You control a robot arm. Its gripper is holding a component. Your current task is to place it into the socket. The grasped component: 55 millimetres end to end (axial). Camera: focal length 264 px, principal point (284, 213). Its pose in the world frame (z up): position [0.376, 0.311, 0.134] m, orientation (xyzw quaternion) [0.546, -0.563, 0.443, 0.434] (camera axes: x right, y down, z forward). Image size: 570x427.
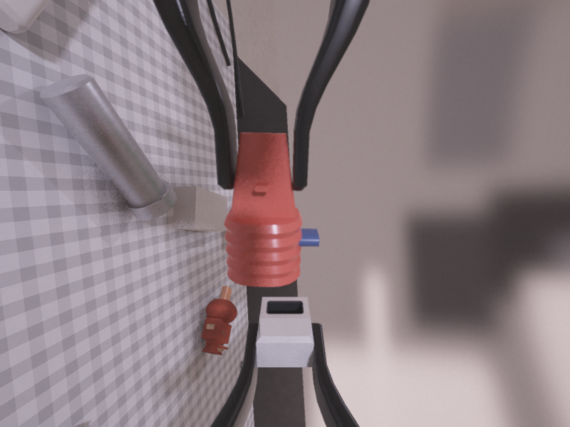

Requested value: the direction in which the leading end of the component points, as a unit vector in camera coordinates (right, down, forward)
[-0.02, 0.94, 0.33]

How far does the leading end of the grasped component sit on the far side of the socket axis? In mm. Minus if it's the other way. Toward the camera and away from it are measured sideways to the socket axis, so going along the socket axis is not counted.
1.5

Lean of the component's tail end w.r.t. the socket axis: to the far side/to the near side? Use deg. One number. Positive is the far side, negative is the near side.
0

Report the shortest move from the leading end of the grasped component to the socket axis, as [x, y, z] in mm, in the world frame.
[-0.6, -0.7, 7.8]

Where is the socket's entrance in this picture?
(285, 307)

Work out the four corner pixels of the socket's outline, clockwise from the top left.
(268, 301), (301, 301), (302, 313), (267, 313)

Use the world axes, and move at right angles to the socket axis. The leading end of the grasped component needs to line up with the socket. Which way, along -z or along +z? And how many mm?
+z, 7.8 mm

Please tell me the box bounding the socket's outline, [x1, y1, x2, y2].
[267, 301, 302, 313]

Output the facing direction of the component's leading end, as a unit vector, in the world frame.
[-0.94, -0.31, -0.12]

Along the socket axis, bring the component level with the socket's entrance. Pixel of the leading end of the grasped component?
(265, 305)

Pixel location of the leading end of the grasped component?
(264, 283)

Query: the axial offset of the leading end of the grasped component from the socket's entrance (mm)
10.1 mm
